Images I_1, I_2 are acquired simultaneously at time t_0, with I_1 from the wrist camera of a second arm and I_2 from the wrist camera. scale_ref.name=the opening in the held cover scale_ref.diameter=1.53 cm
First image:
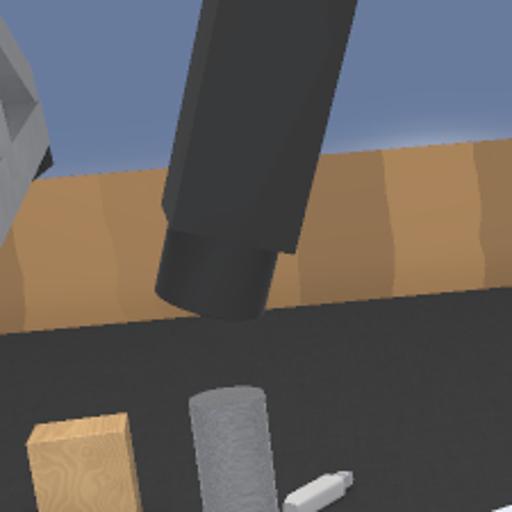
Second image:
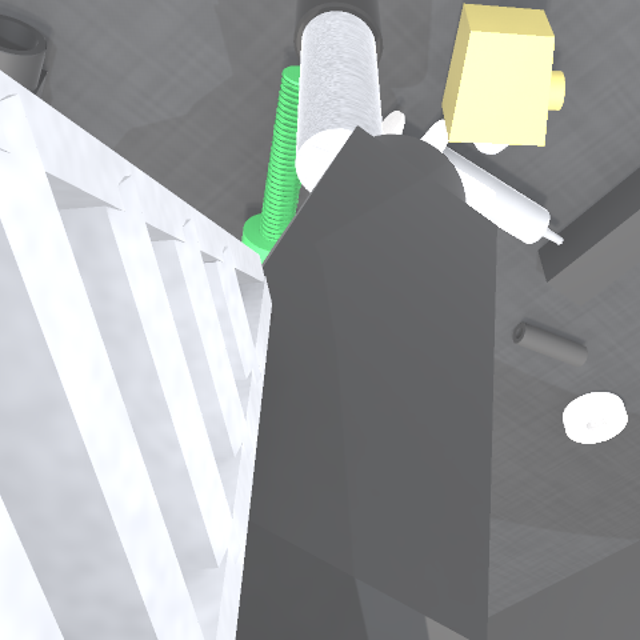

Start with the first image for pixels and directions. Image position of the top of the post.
x=226, y=396

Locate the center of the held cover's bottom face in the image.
x=209, y=302

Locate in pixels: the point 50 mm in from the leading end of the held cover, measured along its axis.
x=272, y=24

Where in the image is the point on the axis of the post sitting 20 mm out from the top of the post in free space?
x=213, y=297

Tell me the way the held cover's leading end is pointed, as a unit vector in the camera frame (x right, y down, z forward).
[-0.27, 0.92, 0.30]

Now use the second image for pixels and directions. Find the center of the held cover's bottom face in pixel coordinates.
x=397, y=201

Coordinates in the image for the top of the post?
x=341, y=167

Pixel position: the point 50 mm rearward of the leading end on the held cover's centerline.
x=333, y=378

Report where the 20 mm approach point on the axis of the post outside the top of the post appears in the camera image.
x=342, y=242

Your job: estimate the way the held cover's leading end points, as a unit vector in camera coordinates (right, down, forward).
[-0.01, -0.44, 0.90]

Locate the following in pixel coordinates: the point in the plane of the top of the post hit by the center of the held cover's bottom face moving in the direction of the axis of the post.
x=389, y=124

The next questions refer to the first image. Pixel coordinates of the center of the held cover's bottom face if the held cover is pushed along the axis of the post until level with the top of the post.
x=223, y=411

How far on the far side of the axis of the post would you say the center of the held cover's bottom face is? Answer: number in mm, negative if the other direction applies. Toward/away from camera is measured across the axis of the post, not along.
-11.6

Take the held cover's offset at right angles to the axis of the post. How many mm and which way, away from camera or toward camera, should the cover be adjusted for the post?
11.6 mm away from the camera.

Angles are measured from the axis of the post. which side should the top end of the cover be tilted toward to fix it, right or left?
left

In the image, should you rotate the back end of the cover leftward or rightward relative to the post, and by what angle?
Leftward, 19°

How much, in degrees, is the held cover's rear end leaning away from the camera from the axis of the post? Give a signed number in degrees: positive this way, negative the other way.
-7

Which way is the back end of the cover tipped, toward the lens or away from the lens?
Toward the lens

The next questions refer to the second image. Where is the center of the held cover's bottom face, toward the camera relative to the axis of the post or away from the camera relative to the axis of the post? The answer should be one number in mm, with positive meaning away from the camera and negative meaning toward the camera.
-8.2
